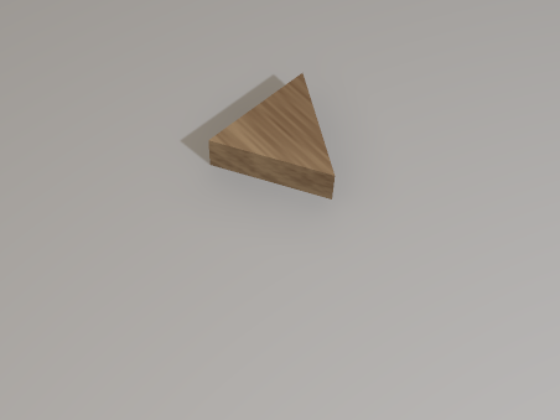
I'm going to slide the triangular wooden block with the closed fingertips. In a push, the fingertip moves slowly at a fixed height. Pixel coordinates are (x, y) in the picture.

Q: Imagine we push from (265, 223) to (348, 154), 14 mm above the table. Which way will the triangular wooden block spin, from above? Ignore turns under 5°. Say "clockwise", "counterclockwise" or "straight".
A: counterclockwise

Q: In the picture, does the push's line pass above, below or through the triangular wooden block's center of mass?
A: Below it
